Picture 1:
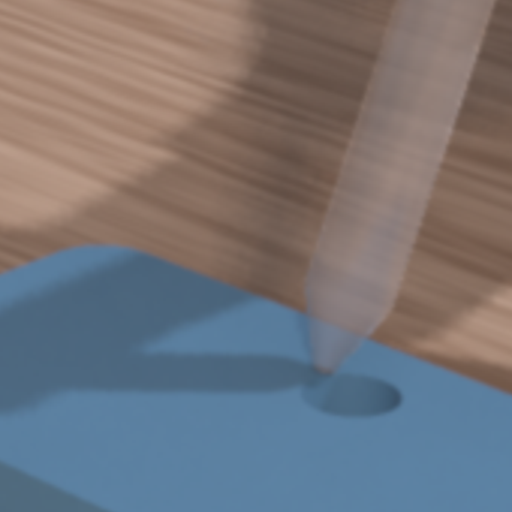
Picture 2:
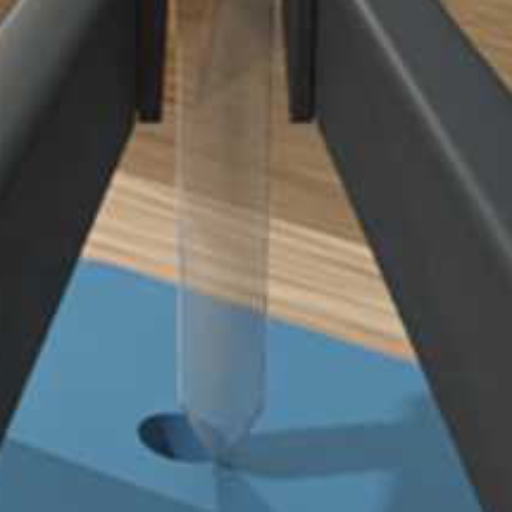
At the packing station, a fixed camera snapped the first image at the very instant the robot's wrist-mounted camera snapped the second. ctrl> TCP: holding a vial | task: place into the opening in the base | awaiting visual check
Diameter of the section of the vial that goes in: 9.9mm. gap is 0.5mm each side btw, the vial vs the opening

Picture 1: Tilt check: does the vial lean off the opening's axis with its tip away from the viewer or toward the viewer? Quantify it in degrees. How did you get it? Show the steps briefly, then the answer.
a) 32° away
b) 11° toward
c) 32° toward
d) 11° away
If it were straight, the vial would be seen about 65° from end-on
It's seen about 76° from end-on
Its top leans 76 - 65 = 11° away from the viewer, so its tip points toward the viewer
Final answer: b
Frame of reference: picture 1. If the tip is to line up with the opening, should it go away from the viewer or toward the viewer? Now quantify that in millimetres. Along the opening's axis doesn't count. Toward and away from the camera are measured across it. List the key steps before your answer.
Picture 1: tip at x=323, y=369, opening at x=351, y=395
Picture 2: tip at x=221, y=456, opening at x=182, y=437
Let g be the gap along the axis, d the offset away from picture 1's camera, and s the offset to the right in picture 1
s ≈ -3.2 mm
In picture 1 it looks 2.6 mm out along the axis: 0.91 g + 0.43 d = 2.6
In picture 2 it looks -1.1 mm out along the axis: 0.87 g - 0.44 d - 0.2 s = -1.1
Solving: g = 0.5 mm, d = 5.0 mm
Final answer: Toward, 5.0 mm
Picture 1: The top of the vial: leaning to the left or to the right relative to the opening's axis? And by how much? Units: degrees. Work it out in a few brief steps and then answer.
Tip at x=323, y=369
30 mm back along its center line: x=408, y=112
If it were straight, that would be at x=338, y=113
The difference has a component of 70.0 px to the right
At about 9.44 px/mm, that's 70.0 / 9.44 = 7.4 mm
Its top leans asin(7.4 / 30) = 14° that way, so its tip points to the left
Final answer: Right, 14°
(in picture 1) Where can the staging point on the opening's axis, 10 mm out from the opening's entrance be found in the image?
x=356, y=310
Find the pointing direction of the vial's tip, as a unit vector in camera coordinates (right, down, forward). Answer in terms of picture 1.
[-0.28, 0.92, 0.27]
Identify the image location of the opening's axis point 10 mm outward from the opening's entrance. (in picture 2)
x=198, y=360
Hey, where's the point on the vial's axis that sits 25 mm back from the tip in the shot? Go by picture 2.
x=223, y=282
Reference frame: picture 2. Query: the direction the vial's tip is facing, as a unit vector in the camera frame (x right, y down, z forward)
[-0.01, 0.91, 0.41]
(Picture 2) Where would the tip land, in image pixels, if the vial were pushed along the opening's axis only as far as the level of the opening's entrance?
x=221, y=460
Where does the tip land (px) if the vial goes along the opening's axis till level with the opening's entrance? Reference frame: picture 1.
x=323, y=374
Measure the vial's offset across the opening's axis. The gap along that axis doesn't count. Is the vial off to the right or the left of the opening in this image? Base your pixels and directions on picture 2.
The right
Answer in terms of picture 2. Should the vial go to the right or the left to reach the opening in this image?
The left
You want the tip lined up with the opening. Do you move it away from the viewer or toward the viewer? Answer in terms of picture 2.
Away
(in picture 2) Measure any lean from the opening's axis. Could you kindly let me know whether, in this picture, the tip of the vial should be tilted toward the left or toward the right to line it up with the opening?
The tip should be tilted toward the left.
